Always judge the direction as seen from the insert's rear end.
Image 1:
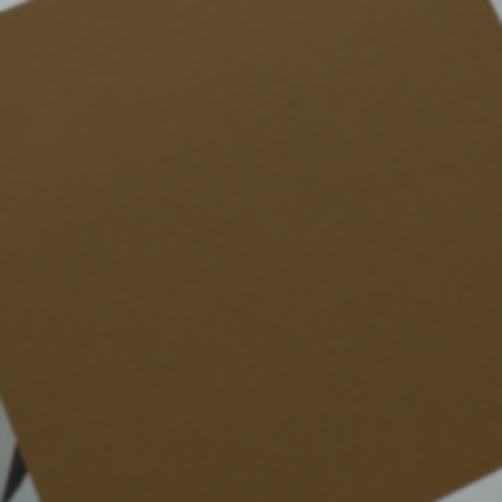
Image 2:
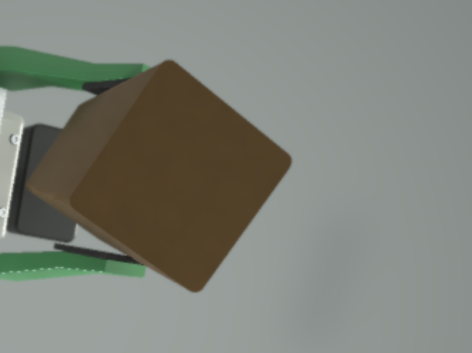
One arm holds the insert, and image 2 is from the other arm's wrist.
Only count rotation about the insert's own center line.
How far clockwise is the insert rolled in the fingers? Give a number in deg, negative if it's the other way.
-24

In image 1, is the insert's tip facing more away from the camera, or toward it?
away

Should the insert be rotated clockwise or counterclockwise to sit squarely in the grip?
clockwise
